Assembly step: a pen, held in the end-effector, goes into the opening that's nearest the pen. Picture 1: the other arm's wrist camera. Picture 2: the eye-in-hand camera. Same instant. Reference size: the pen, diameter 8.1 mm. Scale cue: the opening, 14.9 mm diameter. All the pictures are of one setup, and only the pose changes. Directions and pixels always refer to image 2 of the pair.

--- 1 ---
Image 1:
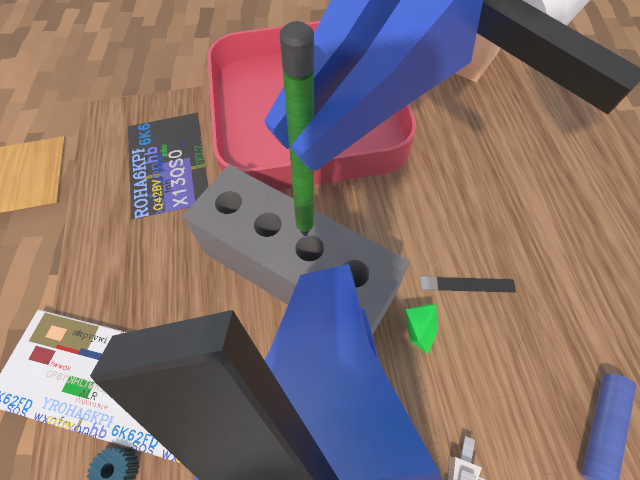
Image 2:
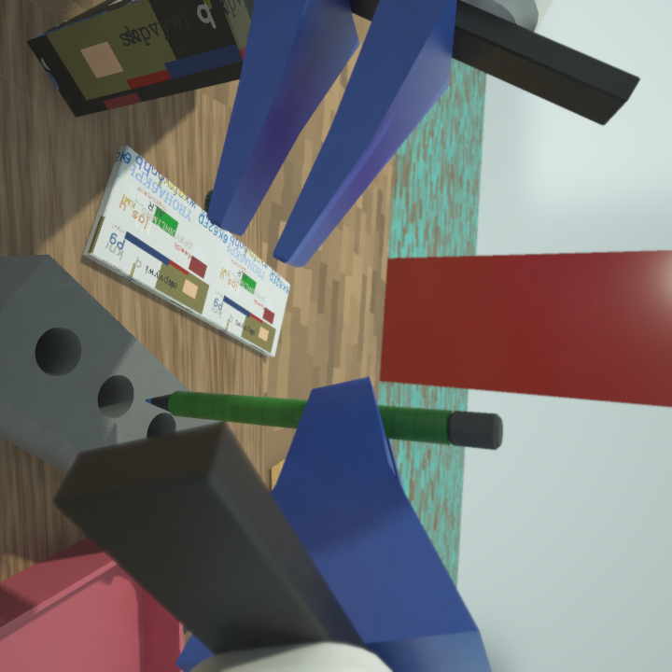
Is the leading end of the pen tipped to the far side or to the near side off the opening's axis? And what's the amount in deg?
3 degrees to the far side
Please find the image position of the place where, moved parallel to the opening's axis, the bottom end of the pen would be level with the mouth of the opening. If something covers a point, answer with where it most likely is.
[120, 396]

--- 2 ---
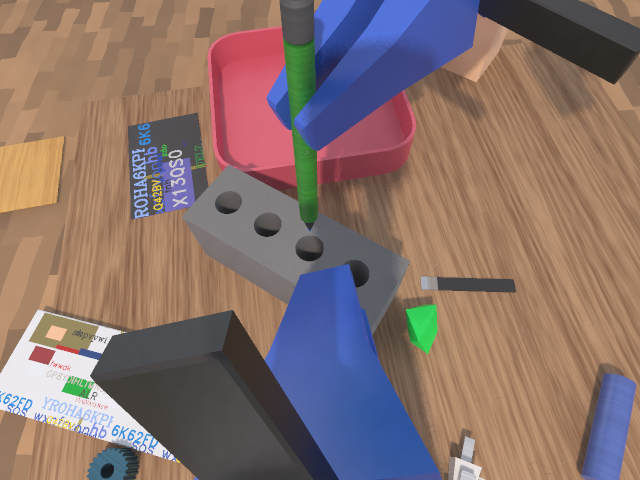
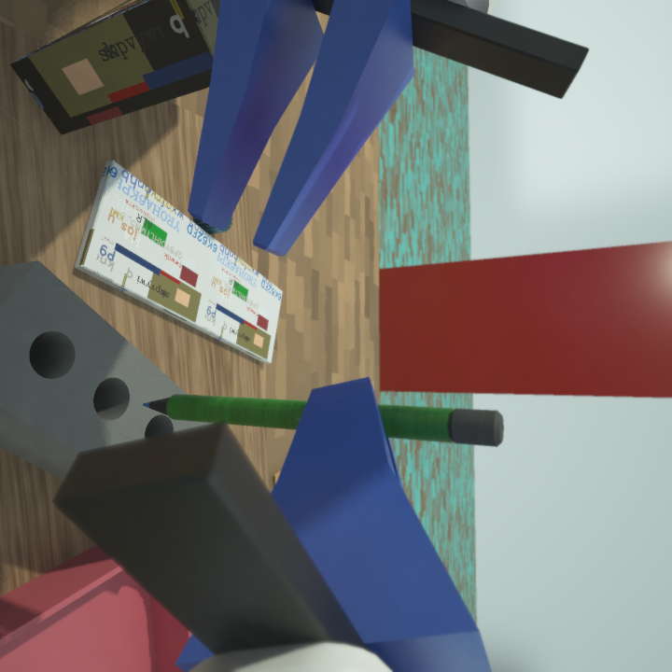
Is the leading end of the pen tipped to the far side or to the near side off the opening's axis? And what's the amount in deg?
1 degree to the far side
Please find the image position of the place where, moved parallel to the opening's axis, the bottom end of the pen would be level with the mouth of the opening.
[110, 403]

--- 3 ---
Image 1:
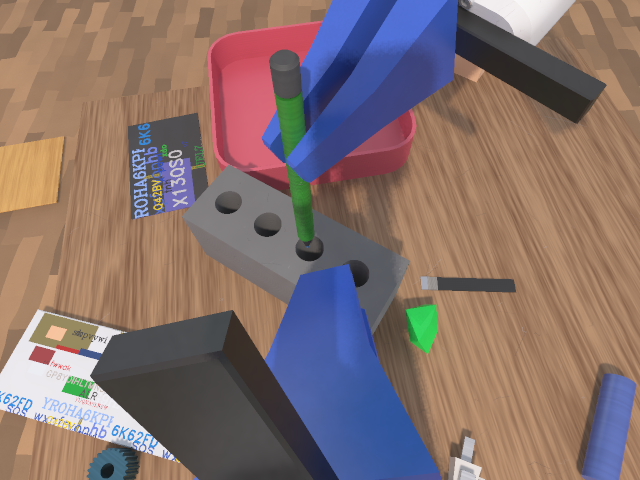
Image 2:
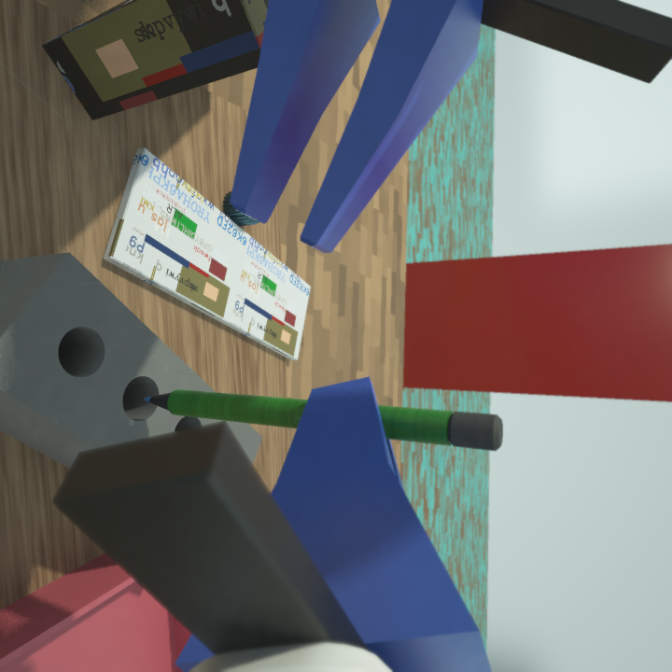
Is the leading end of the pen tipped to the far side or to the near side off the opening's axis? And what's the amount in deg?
0 degrees
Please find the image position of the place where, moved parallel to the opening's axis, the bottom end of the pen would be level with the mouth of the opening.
[143, 398]

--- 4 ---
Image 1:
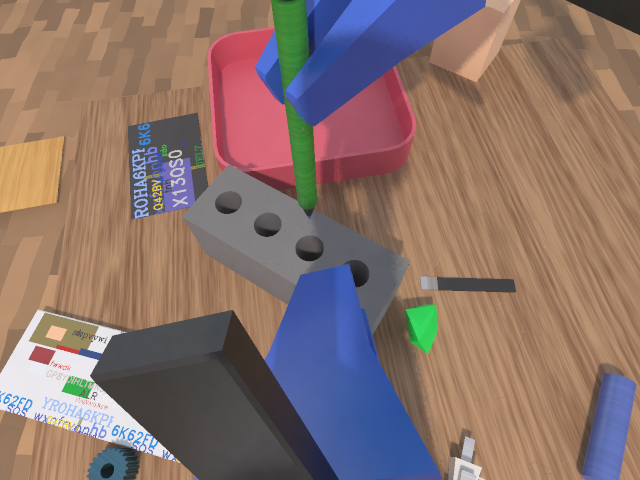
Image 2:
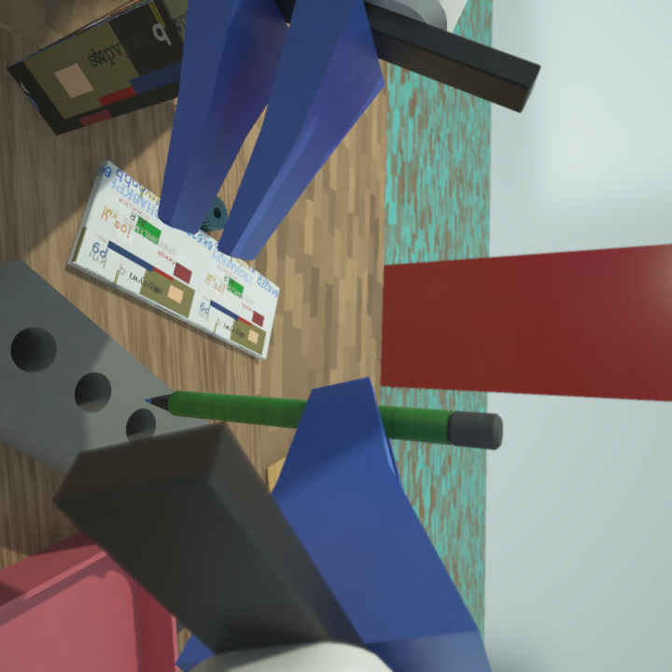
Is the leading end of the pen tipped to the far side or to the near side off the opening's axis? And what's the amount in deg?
0 degrees
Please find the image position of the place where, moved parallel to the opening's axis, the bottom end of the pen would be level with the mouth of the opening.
[90, 395]

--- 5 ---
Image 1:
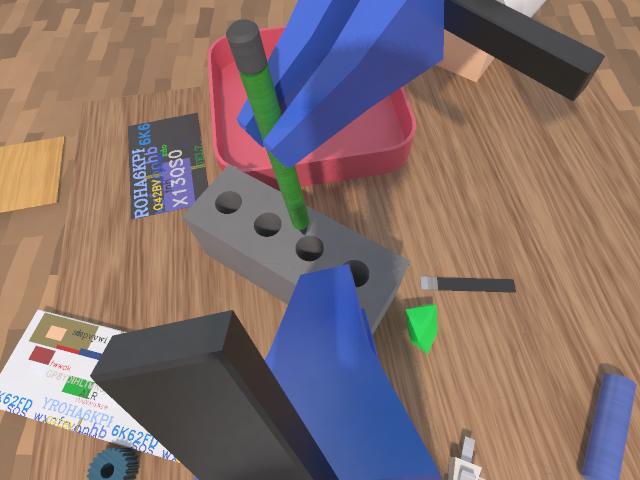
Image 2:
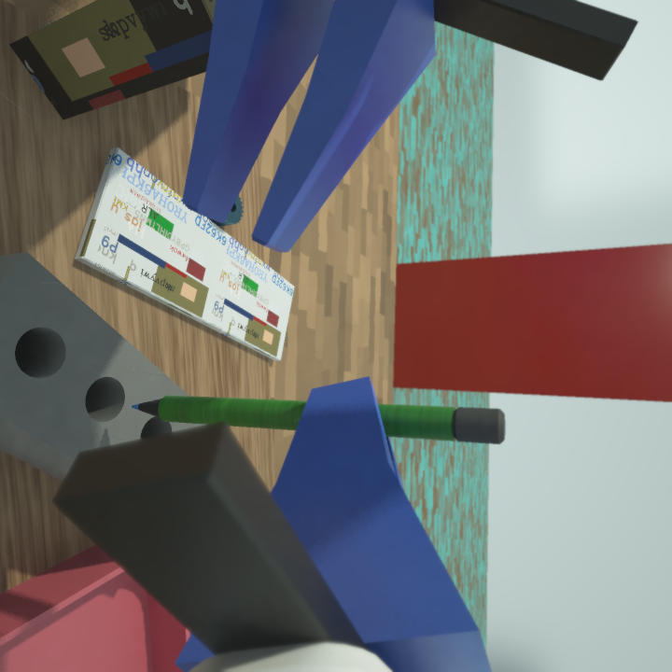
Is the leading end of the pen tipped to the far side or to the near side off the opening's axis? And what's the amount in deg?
4 degrees to the near side
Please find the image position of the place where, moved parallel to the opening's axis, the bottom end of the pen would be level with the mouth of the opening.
[110, 404]
